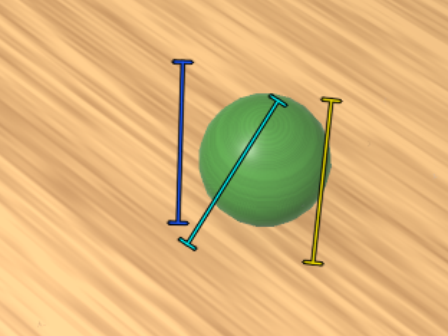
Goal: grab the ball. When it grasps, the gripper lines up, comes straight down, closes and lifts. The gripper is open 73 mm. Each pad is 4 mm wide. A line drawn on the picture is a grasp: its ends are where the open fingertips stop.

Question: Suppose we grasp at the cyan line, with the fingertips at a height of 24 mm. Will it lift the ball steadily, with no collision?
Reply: Yes
